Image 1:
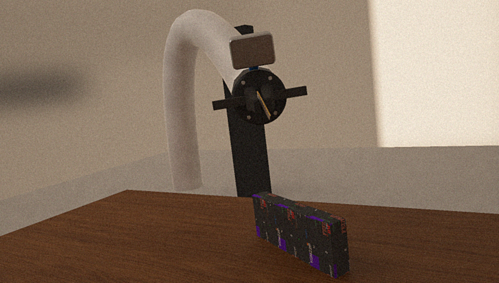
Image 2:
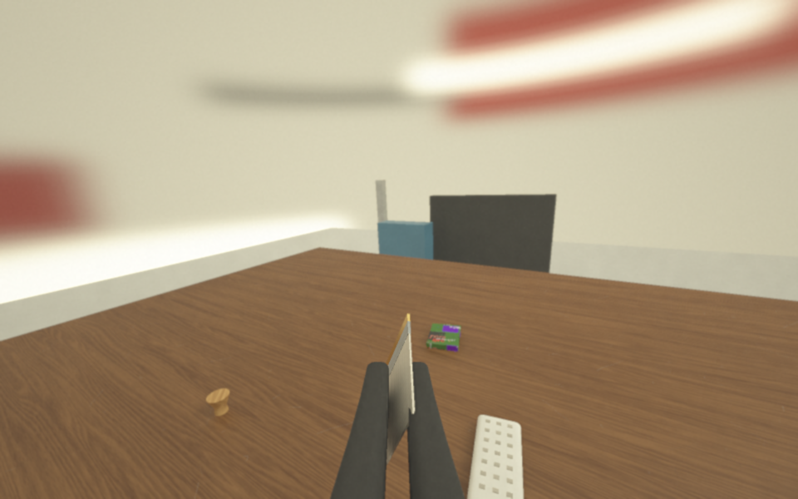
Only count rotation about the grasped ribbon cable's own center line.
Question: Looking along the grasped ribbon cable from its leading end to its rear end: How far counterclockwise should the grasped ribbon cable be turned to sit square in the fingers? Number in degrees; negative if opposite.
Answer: -19
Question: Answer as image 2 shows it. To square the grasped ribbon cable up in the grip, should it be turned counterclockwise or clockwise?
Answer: Counterclockwise
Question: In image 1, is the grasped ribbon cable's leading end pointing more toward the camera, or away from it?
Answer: Toward
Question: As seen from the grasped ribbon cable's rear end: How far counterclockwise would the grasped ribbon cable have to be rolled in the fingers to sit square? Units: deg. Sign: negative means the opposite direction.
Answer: 19
